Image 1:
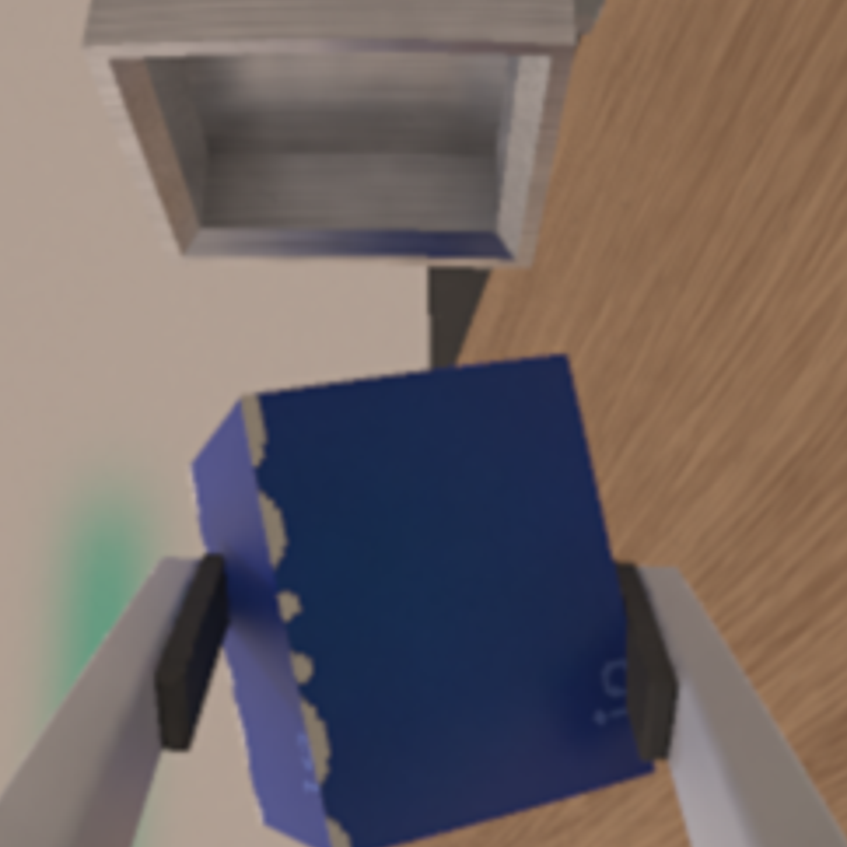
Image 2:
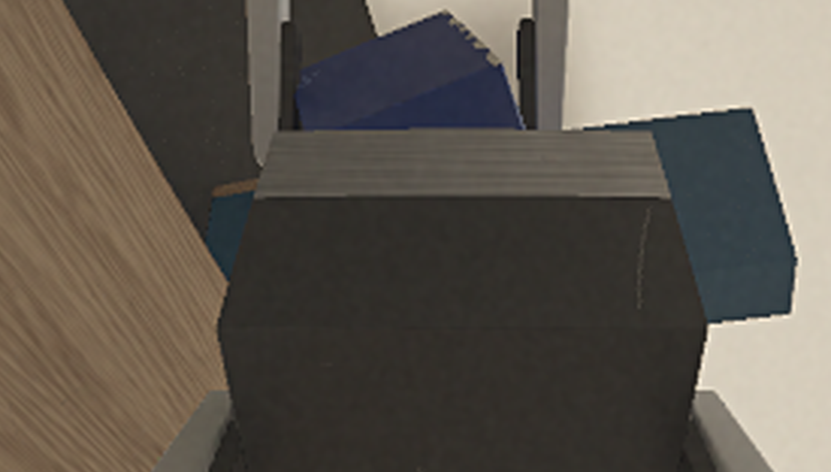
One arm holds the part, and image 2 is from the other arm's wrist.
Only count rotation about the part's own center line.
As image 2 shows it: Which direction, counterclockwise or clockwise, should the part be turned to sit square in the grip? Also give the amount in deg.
Clockwise, 19 degrees
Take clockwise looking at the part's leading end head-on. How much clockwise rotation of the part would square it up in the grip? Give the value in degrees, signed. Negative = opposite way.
19
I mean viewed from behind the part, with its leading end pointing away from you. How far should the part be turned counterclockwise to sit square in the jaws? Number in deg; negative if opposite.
19
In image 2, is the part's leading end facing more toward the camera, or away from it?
Toward
